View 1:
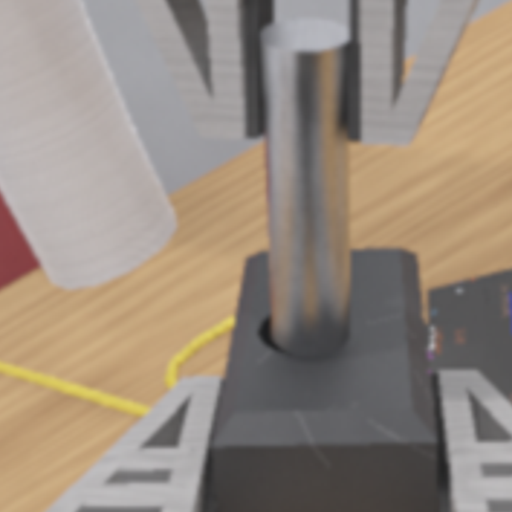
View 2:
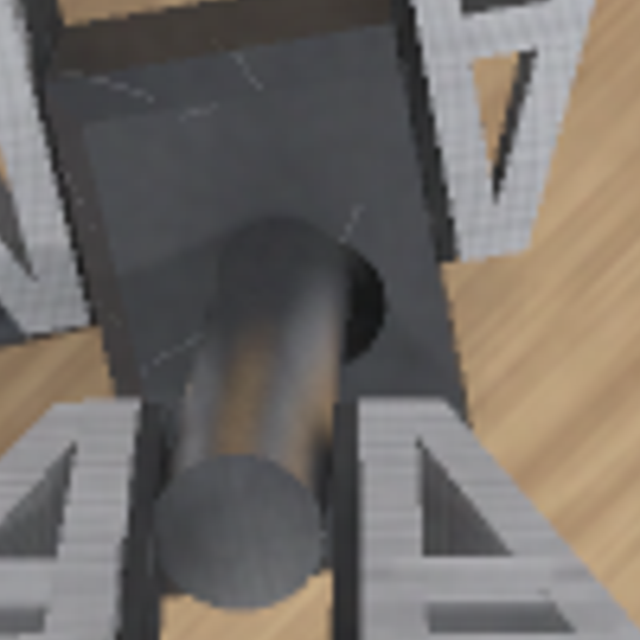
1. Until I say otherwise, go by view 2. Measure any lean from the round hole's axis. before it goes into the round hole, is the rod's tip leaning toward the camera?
no
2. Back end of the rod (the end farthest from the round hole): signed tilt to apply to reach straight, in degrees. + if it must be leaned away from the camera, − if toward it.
2.0°
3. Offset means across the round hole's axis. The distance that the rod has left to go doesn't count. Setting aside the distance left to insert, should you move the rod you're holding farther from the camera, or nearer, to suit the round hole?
Farther
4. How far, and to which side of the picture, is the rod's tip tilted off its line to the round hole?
2.4° to the right
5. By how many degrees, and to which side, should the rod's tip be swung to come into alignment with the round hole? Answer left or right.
2.4 degrees, left
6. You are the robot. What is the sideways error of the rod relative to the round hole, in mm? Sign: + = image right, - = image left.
-2.0 mm
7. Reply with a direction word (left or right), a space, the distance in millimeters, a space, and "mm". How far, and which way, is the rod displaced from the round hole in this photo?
left 2.0 mm
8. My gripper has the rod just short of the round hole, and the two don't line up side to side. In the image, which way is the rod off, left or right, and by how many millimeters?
Left, 2.0 mm
